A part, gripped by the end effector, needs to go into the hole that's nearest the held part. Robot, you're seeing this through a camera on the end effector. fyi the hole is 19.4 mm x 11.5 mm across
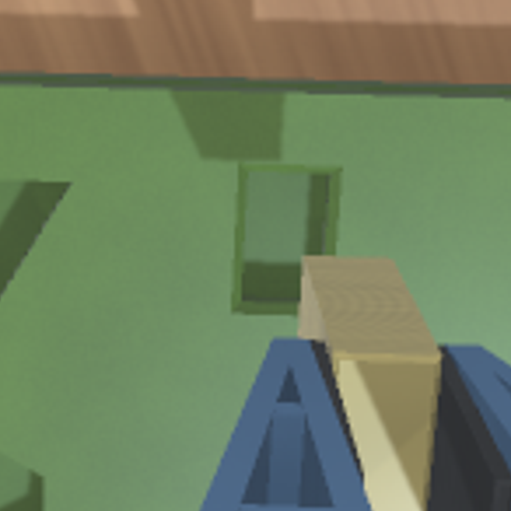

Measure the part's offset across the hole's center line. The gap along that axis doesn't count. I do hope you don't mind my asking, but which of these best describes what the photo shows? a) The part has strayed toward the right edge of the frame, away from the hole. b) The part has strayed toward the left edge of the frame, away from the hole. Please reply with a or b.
a

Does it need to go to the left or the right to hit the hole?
left

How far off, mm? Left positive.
-3.7 mm

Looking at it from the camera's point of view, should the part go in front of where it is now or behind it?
front

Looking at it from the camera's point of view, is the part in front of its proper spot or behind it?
behind

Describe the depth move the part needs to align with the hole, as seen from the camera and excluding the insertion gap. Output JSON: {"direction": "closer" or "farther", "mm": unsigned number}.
{"direction": "closer", "mm": 3.6}
